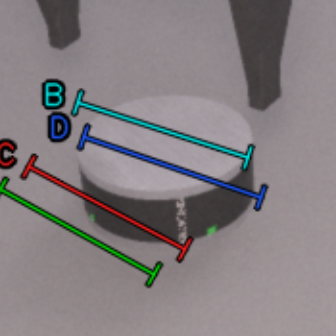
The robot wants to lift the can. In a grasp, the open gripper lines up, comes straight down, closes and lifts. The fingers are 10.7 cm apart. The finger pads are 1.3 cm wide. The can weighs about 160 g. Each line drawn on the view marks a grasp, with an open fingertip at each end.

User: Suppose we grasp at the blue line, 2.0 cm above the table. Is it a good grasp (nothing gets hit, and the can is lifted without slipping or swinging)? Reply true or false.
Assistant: true
